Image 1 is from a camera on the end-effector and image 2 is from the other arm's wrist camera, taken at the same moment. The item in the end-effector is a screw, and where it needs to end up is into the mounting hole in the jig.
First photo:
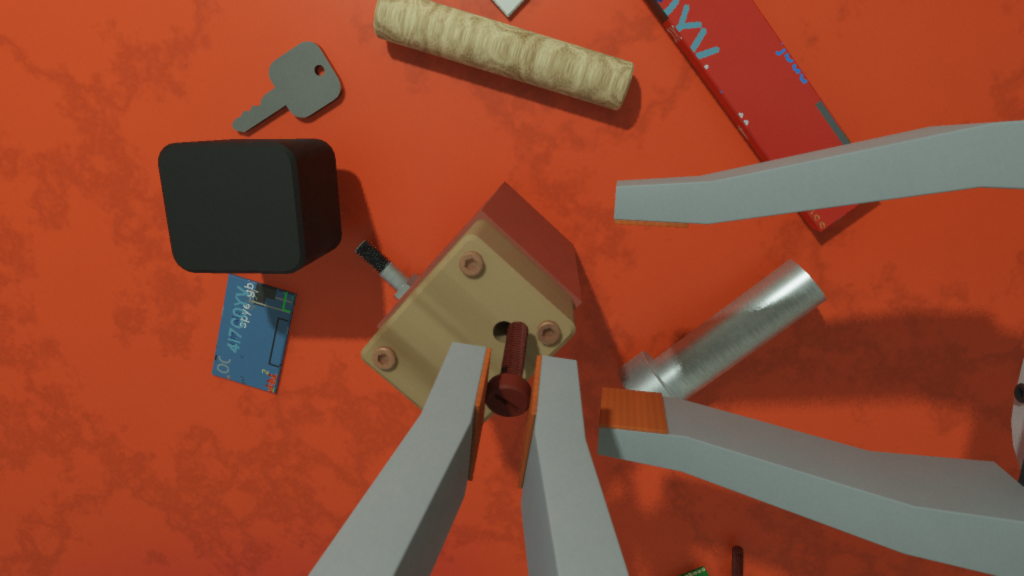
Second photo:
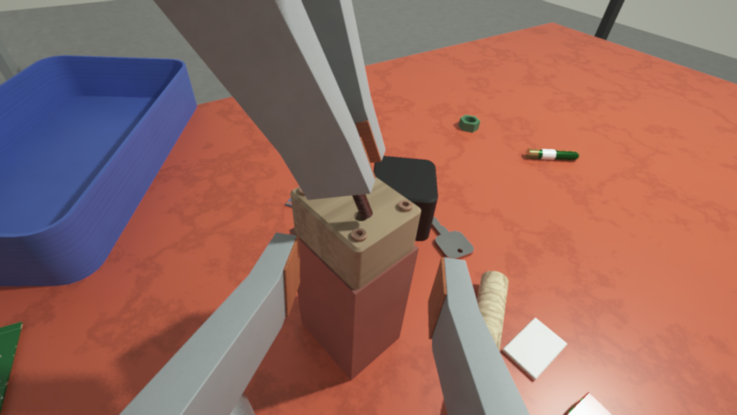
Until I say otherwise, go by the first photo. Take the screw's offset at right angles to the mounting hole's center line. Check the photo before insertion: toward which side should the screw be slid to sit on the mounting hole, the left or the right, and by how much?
The left, 3.2 mm

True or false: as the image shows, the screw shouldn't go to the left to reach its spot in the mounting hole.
False

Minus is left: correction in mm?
-3.2 mm

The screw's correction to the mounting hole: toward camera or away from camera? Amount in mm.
Away from camera, 3.2 mm.

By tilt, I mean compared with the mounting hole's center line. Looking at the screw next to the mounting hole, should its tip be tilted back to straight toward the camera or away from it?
Its tip should be tilted back away from the camera.

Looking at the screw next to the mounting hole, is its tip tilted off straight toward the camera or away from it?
Its tip is tilted off toward the camera.

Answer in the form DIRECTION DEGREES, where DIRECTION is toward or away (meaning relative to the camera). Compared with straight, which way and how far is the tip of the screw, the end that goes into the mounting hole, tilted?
toward 21
